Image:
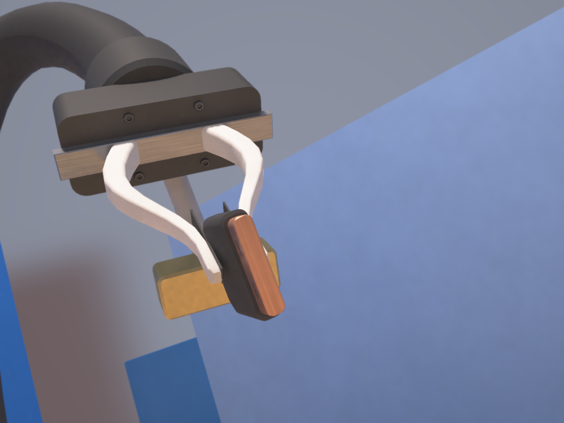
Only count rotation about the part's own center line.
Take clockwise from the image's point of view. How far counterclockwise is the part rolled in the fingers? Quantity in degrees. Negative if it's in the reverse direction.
8
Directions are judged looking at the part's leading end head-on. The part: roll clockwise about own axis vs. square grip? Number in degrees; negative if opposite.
-8
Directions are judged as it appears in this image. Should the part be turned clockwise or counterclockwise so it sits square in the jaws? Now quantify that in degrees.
Clockwise, 8 degrees
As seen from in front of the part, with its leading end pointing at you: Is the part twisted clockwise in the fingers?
No
